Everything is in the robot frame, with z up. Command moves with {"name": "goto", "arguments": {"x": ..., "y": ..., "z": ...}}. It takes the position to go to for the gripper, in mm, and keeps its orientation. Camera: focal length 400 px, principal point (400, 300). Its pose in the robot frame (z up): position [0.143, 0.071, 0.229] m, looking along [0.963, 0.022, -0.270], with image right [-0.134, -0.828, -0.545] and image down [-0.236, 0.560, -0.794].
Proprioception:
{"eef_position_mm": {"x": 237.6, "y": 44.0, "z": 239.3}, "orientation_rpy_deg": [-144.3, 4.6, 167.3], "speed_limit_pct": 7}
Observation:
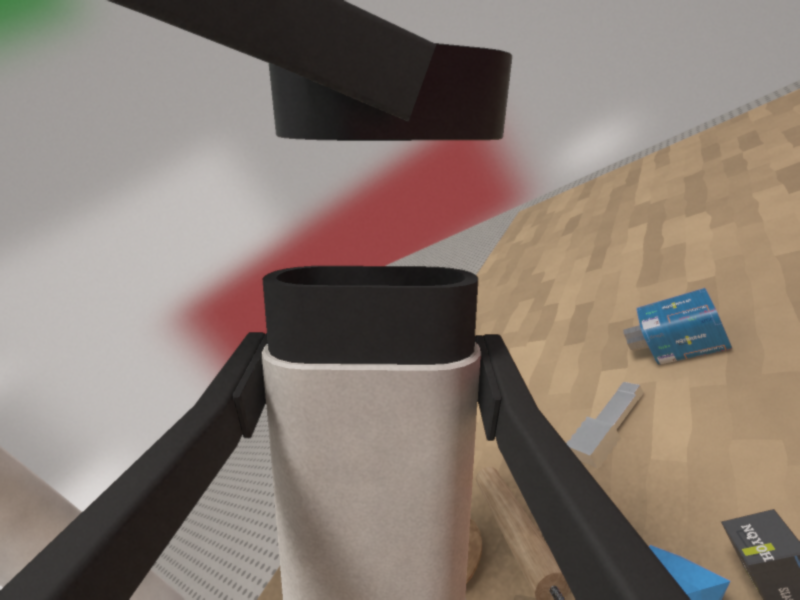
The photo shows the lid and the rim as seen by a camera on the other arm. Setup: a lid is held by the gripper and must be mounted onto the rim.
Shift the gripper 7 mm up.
{"name": "goto", "arguments": {"x": 237.6, "y": 44.0, "z": 246.3}}

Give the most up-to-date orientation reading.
[-144.3, 4.6, 167.3]
